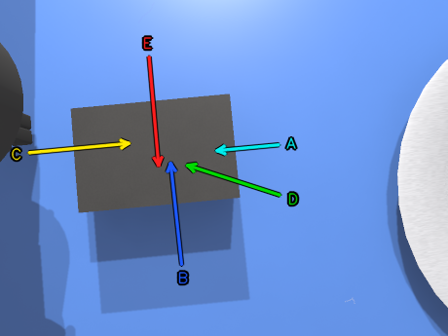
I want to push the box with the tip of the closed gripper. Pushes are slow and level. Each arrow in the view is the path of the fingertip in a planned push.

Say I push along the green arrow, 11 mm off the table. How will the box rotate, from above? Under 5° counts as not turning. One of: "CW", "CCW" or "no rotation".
no rotation
